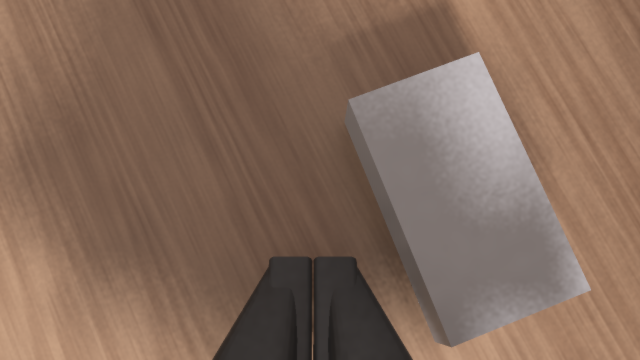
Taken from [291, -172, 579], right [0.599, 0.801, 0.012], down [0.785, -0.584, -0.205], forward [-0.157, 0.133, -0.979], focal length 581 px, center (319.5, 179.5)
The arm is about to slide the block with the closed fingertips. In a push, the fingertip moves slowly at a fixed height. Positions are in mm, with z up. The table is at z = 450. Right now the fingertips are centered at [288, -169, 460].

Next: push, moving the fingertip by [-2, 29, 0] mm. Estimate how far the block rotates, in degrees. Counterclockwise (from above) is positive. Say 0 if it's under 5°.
-8

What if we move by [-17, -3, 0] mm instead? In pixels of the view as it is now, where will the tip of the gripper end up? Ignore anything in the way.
[252, 220]
